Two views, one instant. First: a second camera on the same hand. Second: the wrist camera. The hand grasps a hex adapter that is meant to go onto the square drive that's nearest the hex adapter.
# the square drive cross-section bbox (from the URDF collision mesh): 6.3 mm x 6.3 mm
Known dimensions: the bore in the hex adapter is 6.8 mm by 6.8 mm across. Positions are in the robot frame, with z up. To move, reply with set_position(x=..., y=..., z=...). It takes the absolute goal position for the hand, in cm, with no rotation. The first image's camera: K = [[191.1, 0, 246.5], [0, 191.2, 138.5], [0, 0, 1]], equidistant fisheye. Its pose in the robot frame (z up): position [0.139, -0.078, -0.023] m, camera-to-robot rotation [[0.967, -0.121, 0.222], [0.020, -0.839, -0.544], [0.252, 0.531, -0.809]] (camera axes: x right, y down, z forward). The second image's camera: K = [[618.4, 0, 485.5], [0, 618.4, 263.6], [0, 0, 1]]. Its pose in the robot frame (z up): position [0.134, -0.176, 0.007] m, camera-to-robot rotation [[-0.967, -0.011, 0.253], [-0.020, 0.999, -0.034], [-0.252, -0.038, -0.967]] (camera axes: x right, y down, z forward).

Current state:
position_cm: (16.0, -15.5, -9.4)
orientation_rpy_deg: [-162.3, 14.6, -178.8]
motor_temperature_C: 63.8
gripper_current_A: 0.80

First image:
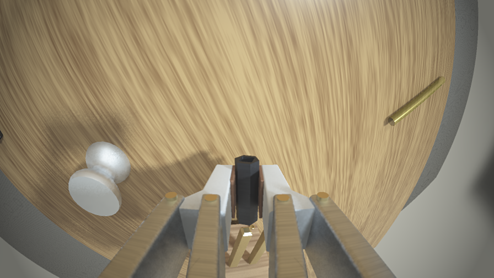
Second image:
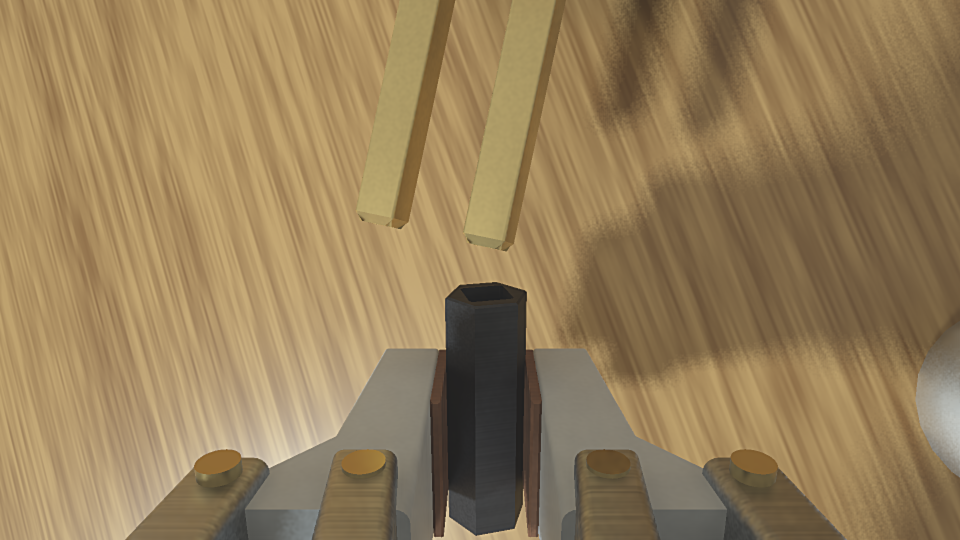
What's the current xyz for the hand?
(16.0, -15.5, -9.4)
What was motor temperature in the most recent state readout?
63.8 C
